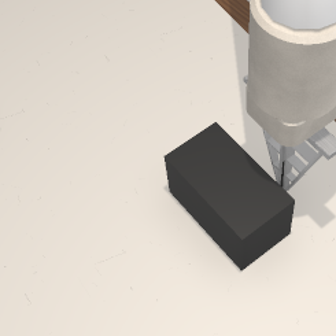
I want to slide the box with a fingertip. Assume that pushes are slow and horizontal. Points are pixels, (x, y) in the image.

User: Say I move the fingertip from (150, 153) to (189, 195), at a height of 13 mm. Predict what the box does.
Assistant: It slides, and turns counterclockwise by about 15° (seen from above).
